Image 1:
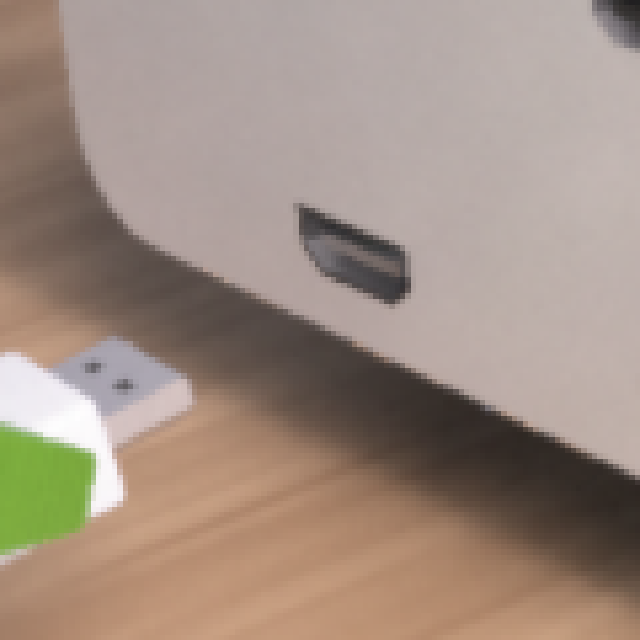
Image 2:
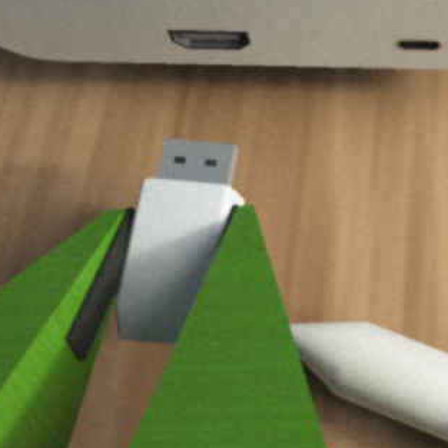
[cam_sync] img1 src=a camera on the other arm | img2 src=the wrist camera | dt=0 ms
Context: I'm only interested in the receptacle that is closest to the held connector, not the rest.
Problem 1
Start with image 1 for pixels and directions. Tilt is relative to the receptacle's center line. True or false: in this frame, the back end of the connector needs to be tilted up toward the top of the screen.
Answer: True
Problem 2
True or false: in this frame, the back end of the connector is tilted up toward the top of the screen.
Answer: False
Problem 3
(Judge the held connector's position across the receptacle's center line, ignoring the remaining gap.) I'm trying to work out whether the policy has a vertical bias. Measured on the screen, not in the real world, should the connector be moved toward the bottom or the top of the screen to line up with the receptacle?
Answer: Top
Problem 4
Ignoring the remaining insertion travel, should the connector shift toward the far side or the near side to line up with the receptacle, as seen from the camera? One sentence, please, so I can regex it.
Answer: It should shift toward the near side.
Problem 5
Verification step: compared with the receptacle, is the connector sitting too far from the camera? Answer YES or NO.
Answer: YES
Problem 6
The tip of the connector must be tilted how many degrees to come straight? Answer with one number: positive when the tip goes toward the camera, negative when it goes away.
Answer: -10°
